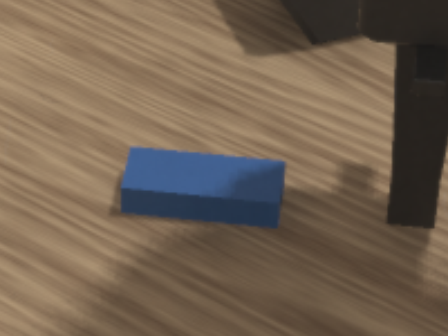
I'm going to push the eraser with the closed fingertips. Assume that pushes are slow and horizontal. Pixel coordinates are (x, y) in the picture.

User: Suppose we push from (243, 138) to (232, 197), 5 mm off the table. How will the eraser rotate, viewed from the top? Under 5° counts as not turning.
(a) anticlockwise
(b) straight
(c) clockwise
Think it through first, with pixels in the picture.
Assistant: In the picture, it goes mostly down.
The center of mass is at (203, 187).
The push's line passes right of the center of mass.
Pushing down, right of the center of mass, turns it clockwise.
Answer: c
